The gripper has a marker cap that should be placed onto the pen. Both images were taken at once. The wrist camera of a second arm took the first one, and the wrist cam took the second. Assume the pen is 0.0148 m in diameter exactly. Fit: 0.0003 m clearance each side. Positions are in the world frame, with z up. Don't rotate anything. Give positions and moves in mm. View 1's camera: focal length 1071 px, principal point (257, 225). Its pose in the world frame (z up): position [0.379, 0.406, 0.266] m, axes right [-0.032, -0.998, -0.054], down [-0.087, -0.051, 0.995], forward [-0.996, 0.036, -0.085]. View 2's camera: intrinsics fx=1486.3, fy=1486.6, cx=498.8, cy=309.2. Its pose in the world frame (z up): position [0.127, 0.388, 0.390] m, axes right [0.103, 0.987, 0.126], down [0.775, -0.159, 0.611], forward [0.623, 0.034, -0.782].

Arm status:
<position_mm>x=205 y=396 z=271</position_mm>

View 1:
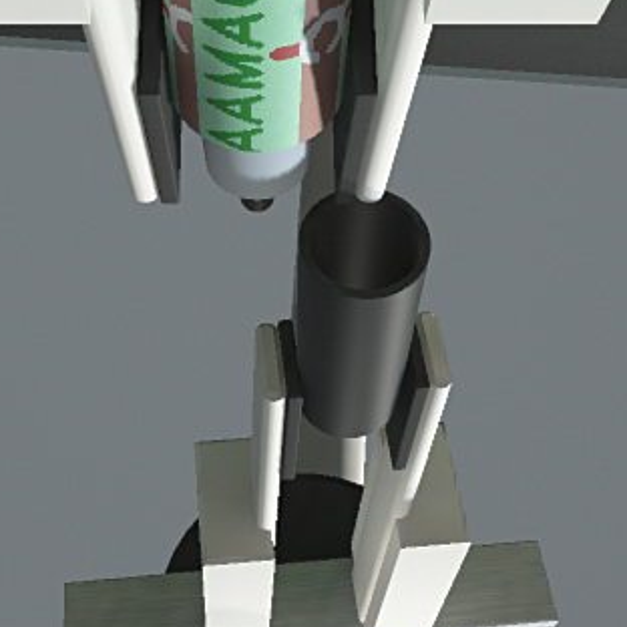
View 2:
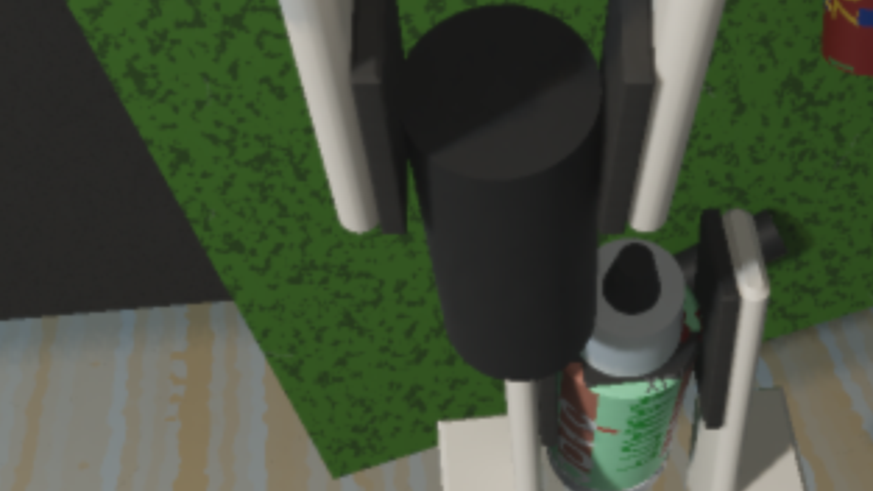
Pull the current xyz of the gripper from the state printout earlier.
x=205 y=396 z=271

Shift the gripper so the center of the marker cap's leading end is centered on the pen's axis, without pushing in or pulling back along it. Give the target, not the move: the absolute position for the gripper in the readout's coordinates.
x=203 y=411 z=267
